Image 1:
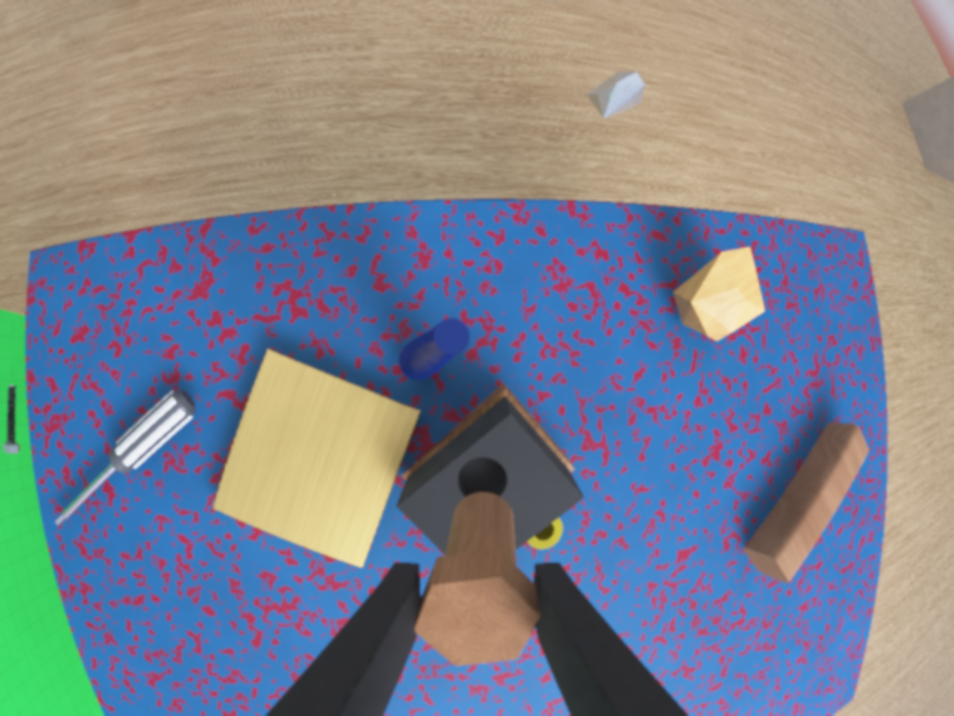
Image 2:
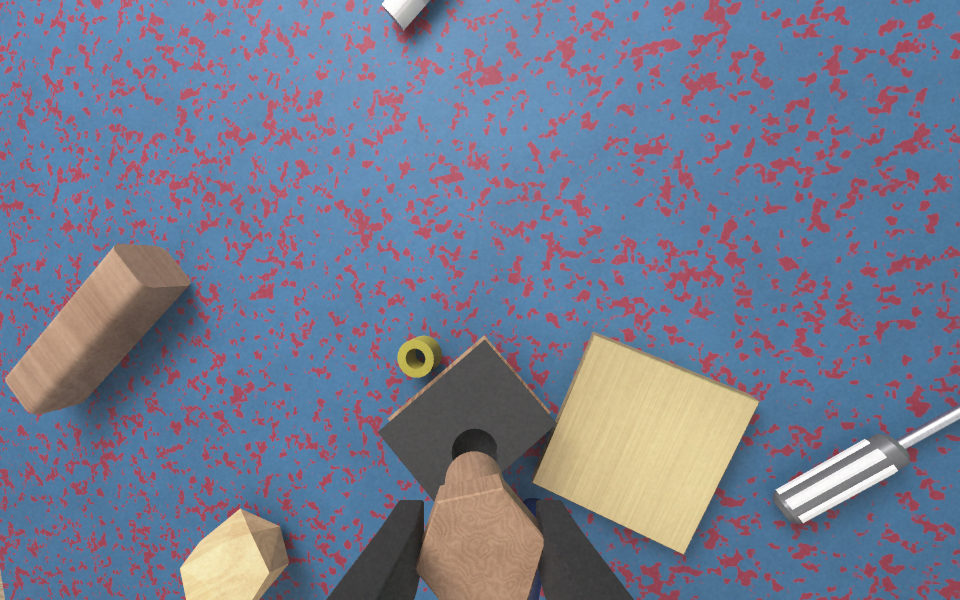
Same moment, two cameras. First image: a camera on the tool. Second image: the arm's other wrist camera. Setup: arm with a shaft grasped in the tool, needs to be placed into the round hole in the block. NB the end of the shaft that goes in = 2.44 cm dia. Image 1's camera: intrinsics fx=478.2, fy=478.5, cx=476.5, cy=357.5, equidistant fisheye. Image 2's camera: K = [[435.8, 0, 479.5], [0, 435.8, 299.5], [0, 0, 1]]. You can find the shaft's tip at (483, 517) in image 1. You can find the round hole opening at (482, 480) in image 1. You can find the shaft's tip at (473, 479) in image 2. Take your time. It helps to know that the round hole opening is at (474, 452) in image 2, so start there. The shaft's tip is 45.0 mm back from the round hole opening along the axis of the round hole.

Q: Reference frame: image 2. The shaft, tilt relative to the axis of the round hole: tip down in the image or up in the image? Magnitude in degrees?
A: 0 deg
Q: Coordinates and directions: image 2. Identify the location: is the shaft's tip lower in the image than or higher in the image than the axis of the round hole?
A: Lower
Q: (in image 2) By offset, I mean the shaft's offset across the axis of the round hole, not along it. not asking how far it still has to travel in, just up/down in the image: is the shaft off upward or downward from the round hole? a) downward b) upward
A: a
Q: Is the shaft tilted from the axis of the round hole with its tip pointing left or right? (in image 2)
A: Left
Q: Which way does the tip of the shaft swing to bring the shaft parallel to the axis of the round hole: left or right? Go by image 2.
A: Right
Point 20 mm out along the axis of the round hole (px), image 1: (483, 496)
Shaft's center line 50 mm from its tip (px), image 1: (478, 585)
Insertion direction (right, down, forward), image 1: [0.00, -0.11, 0.99]
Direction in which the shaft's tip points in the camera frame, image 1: [0.04, -0.12, 0.99]
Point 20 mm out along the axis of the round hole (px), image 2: (474, 462)
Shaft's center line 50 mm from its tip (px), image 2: (478, 525)
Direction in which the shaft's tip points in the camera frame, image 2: [-0.04, 0.12, 0.99]
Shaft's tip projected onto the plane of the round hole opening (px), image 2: (474, 454)
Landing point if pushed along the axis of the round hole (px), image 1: (482, 478)
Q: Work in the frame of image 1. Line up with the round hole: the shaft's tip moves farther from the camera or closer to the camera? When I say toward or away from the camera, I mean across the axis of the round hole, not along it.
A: Farther
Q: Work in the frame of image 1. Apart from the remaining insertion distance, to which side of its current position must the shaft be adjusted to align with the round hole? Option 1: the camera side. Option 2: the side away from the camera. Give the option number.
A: 2
